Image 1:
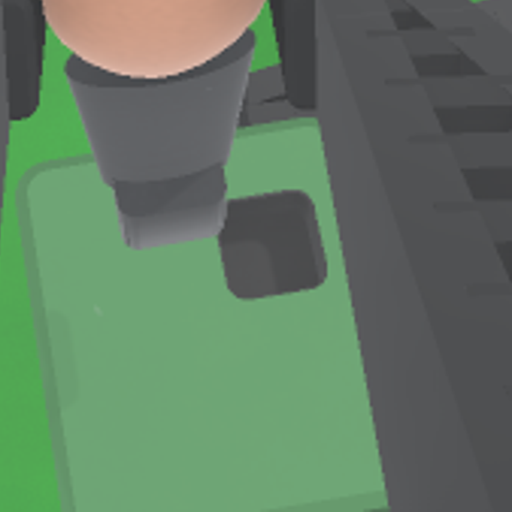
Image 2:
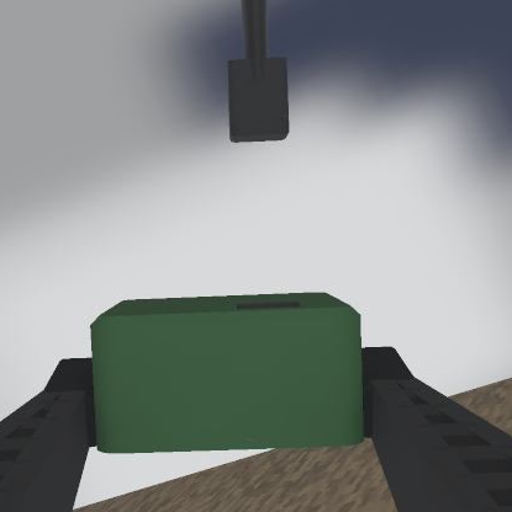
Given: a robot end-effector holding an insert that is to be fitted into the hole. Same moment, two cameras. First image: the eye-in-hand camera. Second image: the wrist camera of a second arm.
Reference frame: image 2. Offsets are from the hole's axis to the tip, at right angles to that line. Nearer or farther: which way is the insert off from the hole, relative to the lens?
Farther

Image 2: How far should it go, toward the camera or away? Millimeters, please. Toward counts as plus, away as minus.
+9.7 mm
